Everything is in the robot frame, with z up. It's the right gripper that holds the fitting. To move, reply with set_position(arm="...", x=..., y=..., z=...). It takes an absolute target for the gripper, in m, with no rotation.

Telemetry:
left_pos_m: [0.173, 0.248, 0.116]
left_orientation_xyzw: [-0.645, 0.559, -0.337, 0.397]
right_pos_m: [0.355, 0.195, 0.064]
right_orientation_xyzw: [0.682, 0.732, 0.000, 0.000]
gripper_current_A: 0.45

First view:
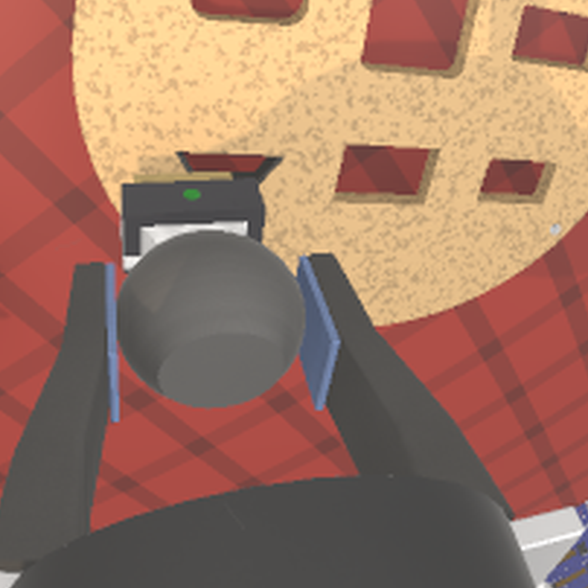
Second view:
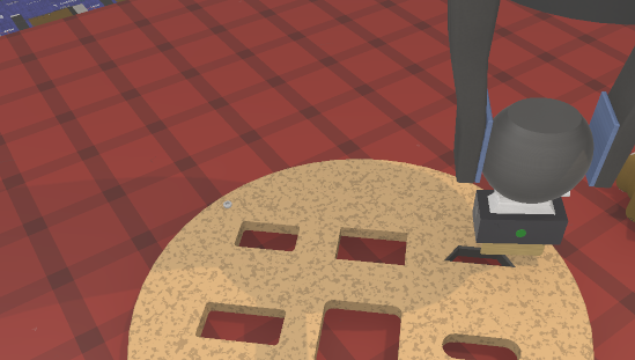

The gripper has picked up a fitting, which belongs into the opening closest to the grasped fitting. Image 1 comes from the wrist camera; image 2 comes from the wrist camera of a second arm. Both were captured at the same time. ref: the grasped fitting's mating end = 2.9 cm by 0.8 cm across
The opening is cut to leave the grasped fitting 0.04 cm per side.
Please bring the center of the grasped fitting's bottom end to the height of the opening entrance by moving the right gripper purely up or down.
set_position(arm="right", x=0.355, y=0.195, z=0.063)
